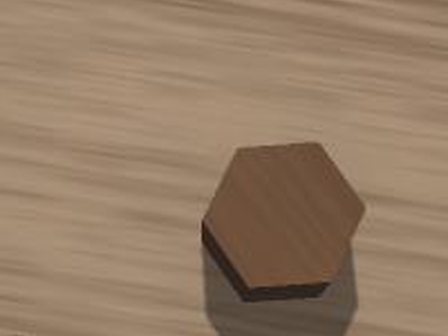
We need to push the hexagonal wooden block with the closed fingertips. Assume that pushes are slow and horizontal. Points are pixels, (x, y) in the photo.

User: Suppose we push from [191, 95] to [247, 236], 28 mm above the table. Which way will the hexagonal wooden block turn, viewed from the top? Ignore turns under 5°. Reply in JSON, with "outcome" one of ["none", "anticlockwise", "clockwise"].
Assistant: {"outcome": "anticlockwise"}
